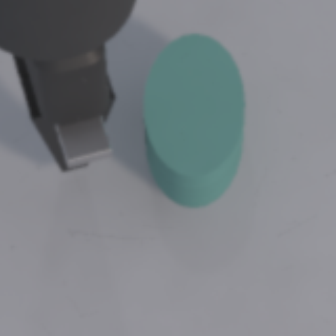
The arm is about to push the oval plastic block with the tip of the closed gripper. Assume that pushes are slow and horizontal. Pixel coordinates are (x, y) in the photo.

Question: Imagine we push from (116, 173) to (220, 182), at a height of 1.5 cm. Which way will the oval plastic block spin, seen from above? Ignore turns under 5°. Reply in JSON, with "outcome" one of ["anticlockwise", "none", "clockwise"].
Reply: {"outcome": "anticlockwise"}
